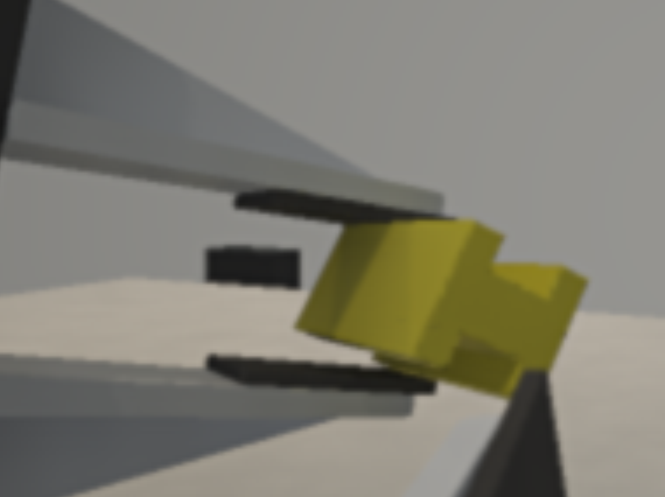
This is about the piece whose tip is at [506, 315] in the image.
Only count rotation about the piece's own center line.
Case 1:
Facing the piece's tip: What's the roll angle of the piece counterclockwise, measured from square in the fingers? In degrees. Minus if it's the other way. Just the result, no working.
-17

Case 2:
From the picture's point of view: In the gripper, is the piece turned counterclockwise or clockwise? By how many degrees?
17° clockwise

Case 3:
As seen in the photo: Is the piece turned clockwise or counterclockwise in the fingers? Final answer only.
Clockwise

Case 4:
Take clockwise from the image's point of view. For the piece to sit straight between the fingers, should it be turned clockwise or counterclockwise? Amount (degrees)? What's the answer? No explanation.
17° counterclockwise
